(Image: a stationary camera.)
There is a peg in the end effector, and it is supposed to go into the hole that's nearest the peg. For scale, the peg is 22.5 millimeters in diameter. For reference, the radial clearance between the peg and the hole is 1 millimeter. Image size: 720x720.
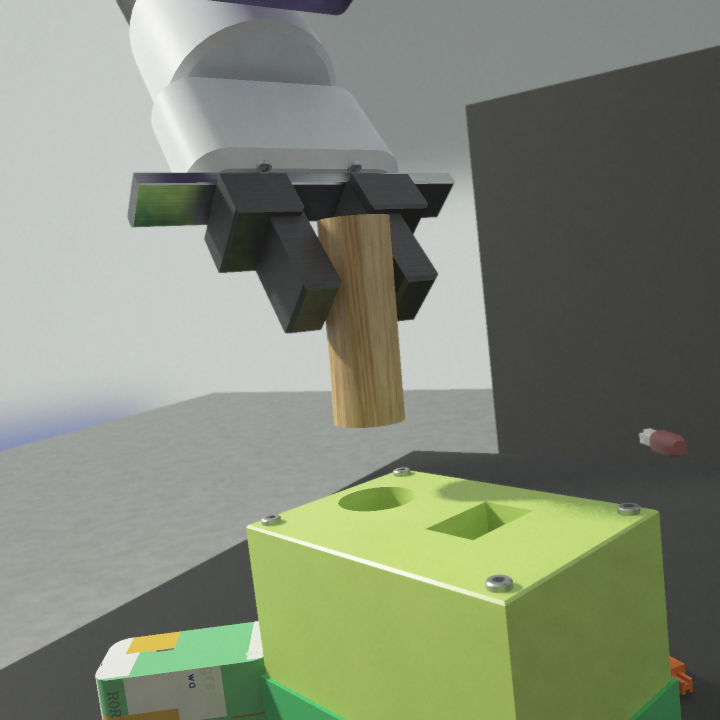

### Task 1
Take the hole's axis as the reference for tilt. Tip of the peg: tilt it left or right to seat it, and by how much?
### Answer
Right by 2°

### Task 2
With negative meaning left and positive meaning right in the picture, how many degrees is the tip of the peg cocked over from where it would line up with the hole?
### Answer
-2°

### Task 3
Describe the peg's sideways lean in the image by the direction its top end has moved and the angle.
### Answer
Right, 2°

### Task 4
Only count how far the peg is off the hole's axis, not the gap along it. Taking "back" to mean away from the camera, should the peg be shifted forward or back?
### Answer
forward

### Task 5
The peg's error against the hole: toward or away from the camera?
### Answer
Away

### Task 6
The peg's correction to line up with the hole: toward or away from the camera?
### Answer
Toward
